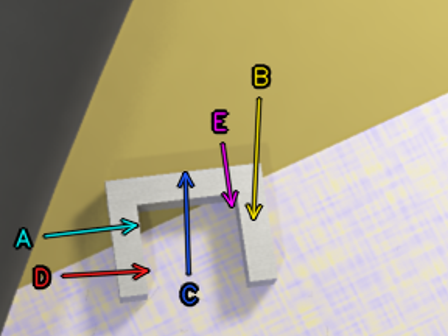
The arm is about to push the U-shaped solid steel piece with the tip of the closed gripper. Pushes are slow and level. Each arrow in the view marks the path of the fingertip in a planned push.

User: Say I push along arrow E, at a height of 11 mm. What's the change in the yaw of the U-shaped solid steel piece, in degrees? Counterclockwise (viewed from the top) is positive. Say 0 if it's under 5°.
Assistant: -24
